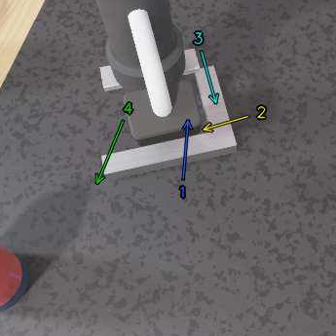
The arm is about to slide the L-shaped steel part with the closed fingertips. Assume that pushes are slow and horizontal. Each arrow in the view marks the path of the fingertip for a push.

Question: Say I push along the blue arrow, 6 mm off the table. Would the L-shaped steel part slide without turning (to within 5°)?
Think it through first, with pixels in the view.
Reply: The push goes from (183, 179) to (188, 120).
In the view, it goes mostly up.
The center of mass is at (186, 133).
The push's line passes through the center of mass.
Pushing up, through the center of mass, slides it with almost no turn.
Answer: Yes.
